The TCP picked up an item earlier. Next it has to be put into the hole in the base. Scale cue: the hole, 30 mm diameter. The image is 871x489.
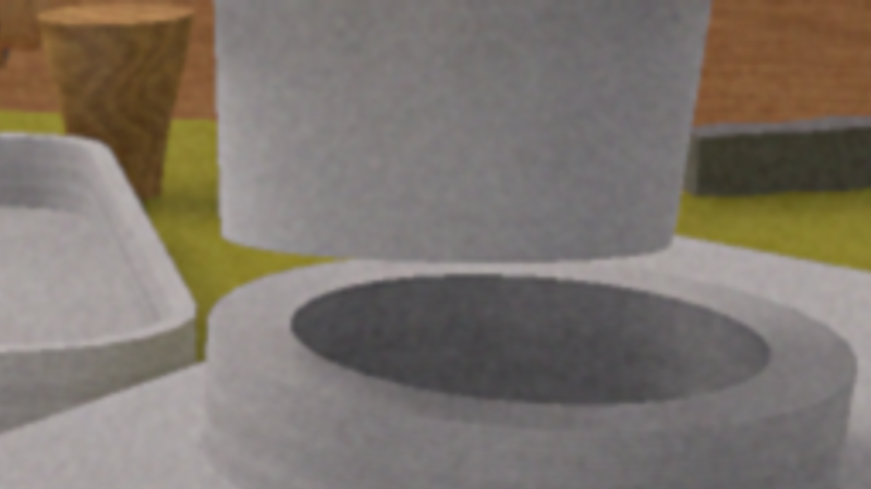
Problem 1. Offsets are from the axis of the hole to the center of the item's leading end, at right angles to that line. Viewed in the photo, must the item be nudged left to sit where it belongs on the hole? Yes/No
No
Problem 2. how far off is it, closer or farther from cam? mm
closer, 4 mm
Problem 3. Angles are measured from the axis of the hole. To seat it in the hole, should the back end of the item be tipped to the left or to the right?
right
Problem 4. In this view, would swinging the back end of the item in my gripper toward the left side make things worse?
Yes
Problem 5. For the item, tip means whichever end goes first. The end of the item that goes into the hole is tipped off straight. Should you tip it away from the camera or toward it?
away
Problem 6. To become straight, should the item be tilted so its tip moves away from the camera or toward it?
It should be tilted so its tip moves away from the camera.
